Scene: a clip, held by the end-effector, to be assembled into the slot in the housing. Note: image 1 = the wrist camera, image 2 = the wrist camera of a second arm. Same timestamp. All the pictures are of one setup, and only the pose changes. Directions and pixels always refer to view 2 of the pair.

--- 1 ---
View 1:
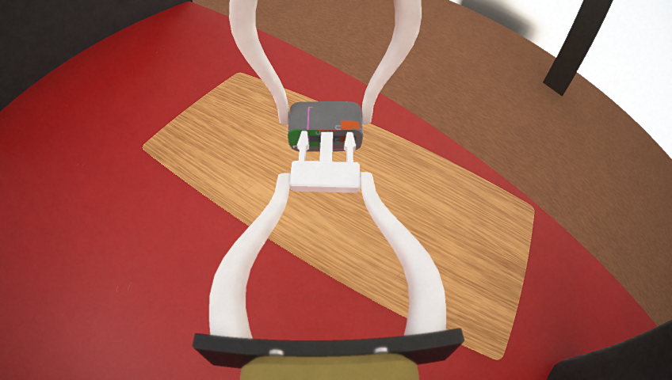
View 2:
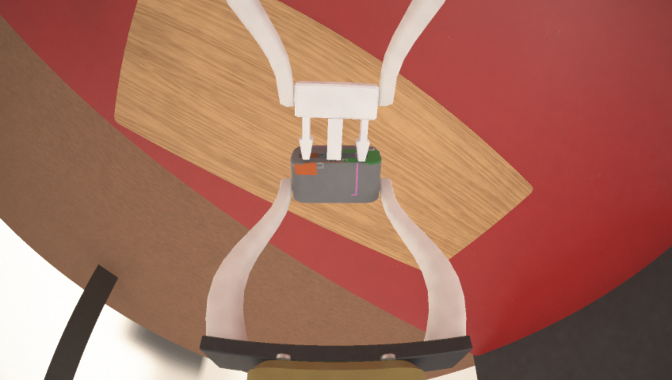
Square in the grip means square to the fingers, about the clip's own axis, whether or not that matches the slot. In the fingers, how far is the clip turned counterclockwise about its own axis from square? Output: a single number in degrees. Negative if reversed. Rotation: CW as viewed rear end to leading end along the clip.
0
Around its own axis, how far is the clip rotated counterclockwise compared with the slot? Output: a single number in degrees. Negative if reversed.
0
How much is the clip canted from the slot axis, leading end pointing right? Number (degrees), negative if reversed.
-2

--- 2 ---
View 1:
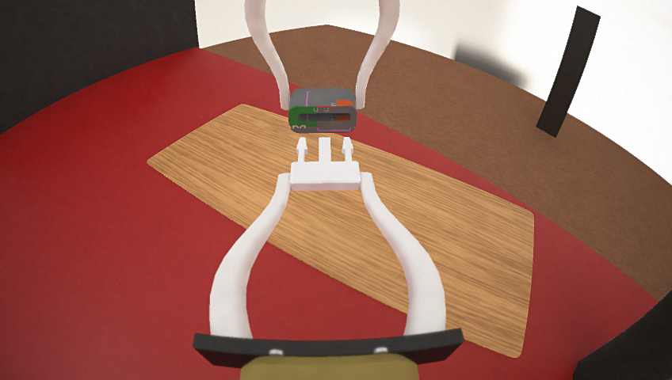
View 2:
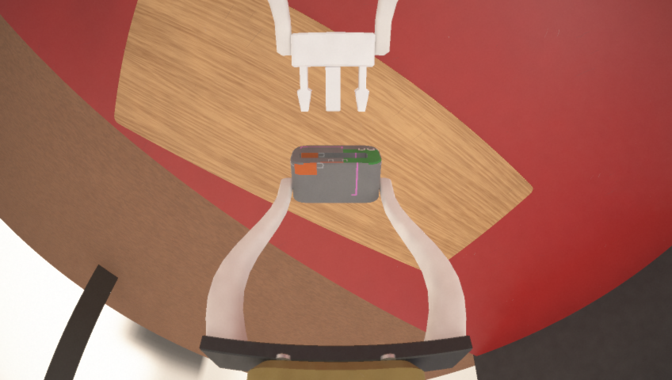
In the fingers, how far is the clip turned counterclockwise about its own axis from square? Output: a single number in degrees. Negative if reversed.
0
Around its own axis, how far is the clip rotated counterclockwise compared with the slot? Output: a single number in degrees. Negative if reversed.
0
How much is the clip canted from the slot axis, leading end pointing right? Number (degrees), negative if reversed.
0

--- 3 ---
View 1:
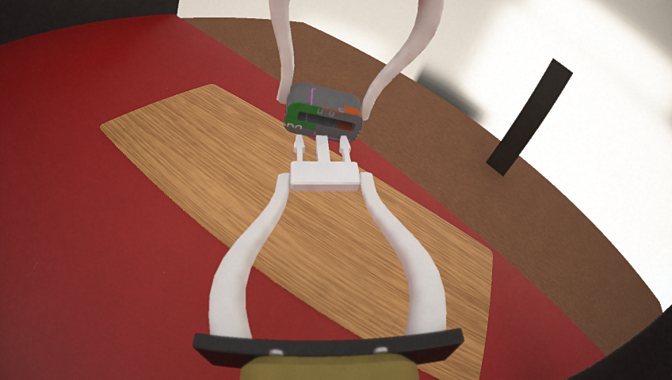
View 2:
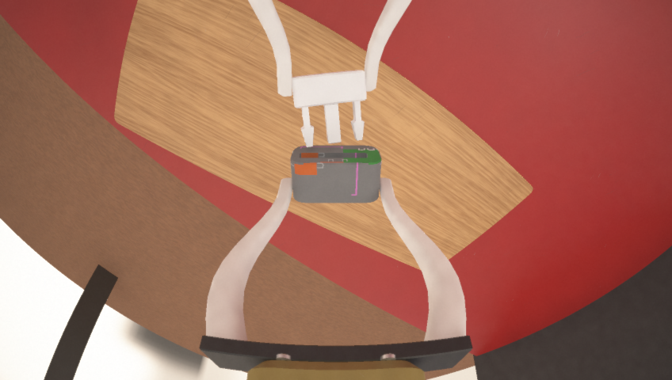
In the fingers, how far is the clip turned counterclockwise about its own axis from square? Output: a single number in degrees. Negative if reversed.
-7
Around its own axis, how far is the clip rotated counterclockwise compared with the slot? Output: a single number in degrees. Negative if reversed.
9
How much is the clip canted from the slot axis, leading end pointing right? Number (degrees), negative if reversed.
5

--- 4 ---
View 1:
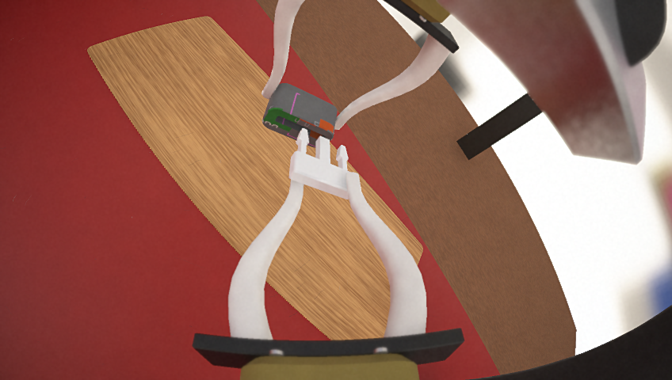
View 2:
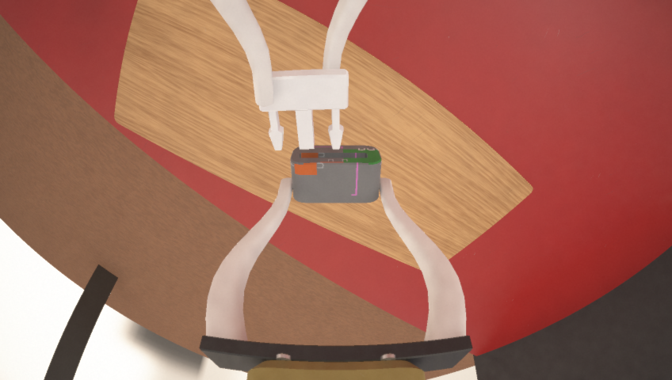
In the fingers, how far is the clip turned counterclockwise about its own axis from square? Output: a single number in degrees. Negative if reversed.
-31
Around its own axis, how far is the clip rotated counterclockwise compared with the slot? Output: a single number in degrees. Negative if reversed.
0
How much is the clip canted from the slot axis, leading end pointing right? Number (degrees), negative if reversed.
1

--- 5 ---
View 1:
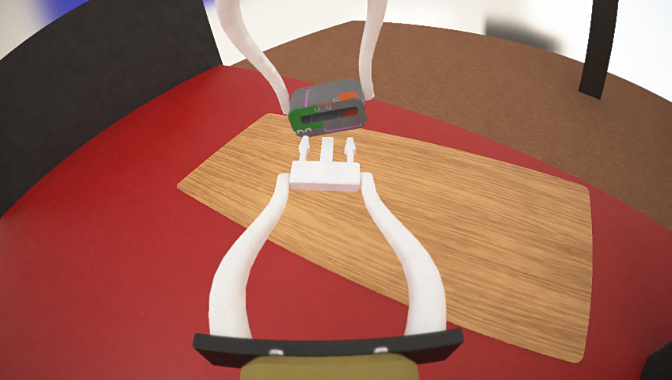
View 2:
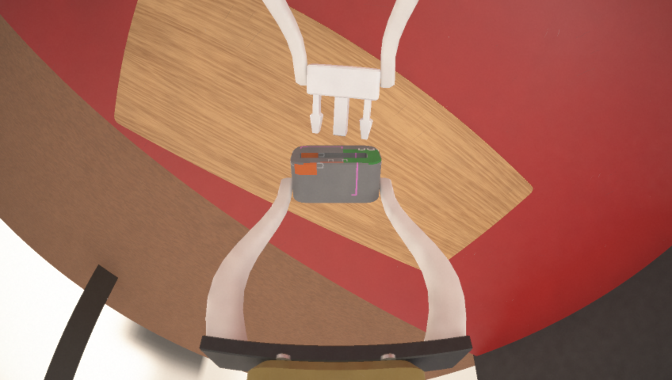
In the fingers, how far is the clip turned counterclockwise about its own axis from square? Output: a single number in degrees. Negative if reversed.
0
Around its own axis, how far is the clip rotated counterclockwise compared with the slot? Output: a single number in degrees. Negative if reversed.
-13
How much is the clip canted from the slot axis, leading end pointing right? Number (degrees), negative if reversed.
-3
